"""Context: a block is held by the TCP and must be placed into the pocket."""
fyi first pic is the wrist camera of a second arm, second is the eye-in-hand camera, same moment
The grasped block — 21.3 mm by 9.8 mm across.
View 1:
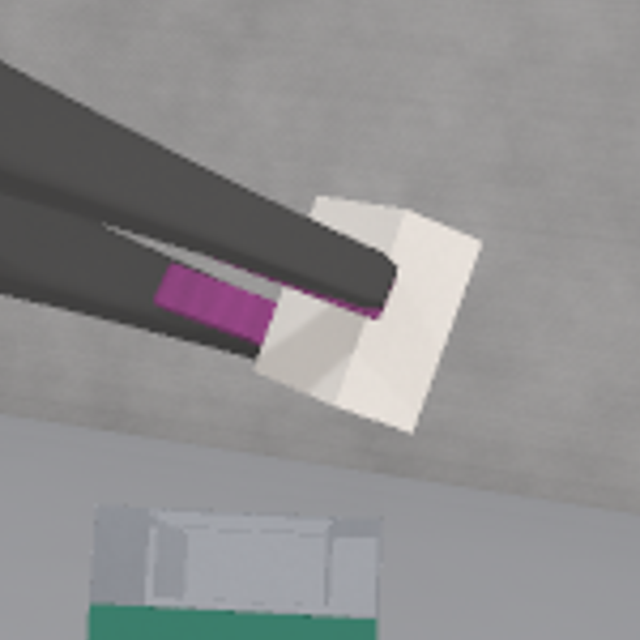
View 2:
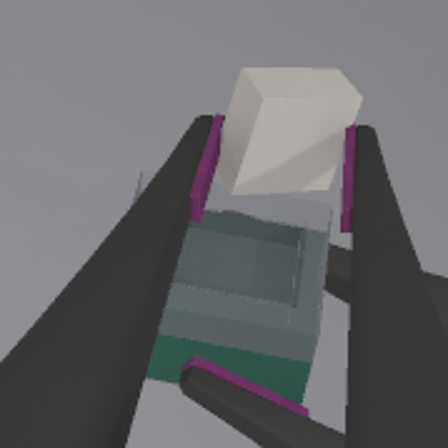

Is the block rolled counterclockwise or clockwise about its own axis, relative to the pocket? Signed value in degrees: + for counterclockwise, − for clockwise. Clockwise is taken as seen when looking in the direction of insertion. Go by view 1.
30
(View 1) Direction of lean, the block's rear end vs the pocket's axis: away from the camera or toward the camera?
Toward
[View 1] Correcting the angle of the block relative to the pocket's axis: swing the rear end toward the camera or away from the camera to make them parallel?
Away
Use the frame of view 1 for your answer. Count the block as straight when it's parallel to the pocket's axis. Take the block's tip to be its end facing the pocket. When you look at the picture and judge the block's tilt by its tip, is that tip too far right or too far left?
The tip is too far left.
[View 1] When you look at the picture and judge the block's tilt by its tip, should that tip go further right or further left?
The tip should go further right.
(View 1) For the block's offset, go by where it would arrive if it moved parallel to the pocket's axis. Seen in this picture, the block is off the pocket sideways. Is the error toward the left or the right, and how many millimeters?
Toward the right, 7.9 mm
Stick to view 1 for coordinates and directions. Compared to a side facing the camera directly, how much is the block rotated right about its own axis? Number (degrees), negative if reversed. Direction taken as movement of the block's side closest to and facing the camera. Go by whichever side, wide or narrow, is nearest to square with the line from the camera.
28
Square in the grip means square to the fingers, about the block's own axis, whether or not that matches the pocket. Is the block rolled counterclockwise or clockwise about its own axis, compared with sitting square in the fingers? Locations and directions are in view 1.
Counterclockwise
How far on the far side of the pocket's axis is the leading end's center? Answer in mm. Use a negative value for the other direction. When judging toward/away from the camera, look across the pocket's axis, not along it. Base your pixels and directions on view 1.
-6.8
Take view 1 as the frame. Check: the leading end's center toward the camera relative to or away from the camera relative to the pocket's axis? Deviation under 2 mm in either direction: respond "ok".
Toward
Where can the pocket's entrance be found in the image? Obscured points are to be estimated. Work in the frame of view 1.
[252, 523]
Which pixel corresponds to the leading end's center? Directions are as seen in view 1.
[329, 400]
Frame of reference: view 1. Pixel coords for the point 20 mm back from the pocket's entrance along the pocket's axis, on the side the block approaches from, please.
[261, 348]
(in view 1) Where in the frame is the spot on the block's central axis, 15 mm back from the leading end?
[376, 272]
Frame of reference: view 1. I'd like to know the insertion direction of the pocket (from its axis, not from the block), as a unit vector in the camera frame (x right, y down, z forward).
[-0.05, 0.98, -0.17]
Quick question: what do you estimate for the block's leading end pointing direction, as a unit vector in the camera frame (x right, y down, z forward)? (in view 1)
[-0.34, 0.94, 0.01]
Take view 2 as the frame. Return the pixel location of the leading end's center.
[270, 175]
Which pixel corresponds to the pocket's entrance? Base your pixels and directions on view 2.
[224, 246]
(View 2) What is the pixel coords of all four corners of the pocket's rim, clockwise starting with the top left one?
[162, 196], [303, 222], [292, 302], [140, 273]
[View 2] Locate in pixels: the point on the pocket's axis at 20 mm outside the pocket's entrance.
[232, 183]
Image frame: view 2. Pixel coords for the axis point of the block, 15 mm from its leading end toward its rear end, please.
[293, 111]
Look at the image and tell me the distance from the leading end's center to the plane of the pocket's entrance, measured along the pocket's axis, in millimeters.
13.4
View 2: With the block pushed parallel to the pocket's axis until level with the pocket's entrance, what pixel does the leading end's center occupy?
[263, 217]
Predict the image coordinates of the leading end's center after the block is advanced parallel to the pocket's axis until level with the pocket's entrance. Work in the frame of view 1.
[323, 524]
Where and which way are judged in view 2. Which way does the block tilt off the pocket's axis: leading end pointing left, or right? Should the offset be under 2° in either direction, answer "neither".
Left
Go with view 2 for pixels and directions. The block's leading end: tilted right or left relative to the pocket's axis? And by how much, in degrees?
9° left
